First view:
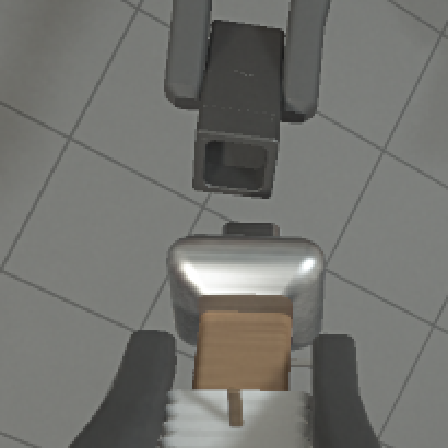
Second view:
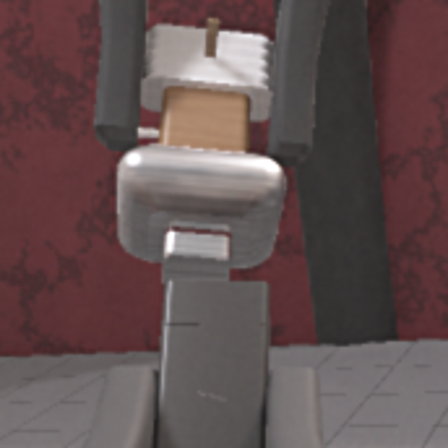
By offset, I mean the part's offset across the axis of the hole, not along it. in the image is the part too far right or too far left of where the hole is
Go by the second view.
too far left

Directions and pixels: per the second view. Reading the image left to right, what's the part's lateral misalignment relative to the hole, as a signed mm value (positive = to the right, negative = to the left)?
-3.9 mm

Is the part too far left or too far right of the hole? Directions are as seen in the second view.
left

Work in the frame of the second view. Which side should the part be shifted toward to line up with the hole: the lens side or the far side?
the lens side
